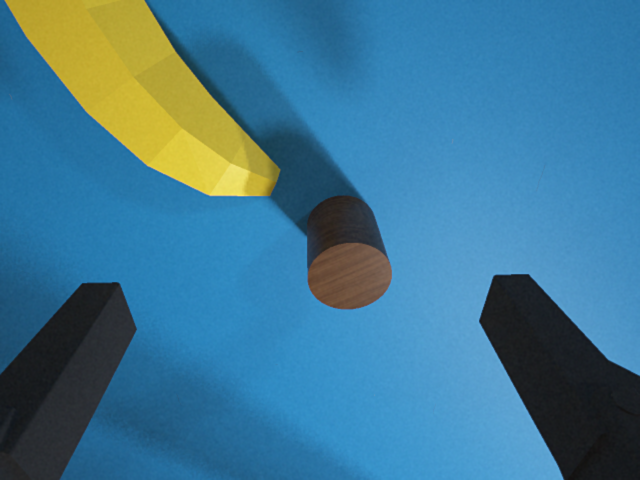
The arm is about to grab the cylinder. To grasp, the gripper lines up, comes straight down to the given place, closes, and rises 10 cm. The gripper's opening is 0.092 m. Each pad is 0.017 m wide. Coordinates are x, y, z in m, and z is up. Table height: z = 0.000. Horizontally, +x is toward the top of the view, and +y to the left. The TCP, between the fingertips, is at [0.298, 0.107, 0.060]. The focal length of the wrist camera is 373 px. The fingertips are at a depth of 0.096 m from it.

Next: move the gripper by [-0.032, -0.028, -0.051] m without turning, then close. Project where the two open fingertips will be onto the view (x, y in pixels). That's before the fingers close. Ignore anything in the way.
[265, 279] and [483, 275]

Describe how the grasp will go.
A finger catches its edge, and pushes it aside.

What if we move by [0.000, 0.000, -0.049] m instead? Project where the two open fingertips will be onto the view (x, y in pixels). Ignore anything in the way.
[182, 213] and [431, 209]

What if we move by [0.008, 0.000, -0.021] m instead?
[149, 237] and [463, 232]
